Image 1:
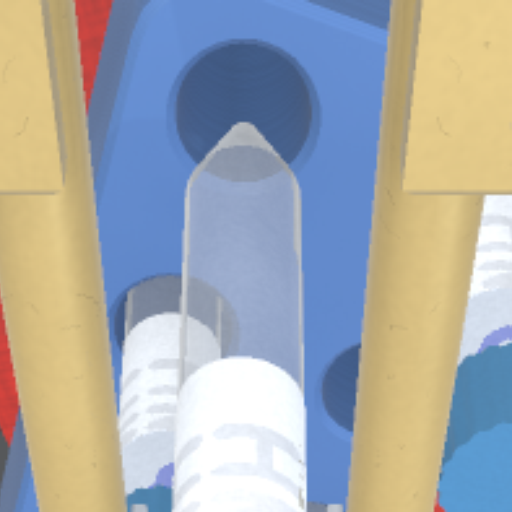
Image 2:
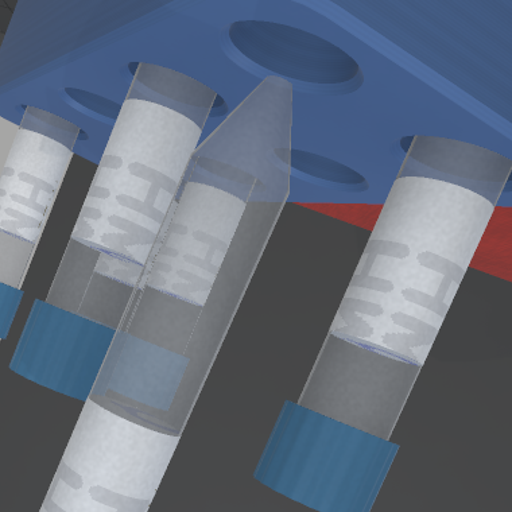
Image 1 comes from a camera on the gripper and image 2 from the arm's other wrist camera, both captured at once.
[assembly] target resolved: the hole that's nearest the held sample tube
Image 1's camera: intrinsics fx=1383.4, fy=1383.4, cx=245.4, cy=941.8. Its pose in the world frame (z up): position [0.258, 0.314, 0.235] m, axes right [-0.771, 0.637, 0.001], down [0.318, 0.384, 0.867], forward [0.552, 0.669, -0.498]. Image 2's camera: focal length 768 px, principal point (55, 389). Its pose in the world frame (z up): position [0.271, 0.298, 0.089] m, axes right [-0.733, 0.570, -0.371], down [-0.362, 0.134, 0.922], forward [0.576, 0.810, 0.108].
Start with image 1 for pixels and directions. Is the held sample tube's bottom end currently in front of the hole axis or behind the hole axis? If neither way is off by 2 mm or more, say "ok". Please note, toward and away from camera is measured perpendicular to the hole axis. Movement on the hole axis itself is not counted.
ok
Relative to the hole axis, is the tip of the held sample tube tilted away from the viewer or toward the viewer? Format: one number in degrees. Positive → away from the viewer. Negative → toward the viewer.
-3
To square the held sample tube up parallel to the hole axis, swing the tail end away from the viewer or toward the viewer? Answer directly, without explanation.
Toward
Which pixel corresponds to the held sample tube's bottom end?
(243, 135)
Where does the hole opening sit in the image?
(243, 121)
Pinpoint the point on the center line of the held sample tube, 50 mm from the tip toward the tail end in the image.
(240, 404)
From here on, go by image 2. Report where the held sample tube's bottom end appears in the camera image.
(279, 81)
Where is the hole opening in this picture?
(288, 60)
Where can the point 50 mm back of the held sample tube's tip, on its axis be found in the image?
(136, 409)
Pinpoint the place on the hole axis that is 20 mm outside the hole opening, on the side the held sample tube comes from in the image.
(231, 198)
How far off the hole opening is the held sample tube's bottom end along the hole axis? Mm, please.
2.9 mm
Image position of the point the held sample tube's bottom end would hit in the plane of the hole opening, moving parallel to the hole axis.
(288, 61)
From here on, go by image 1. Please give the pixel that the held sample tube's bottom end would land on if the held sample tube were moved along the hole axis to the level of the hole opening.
(243, 123)
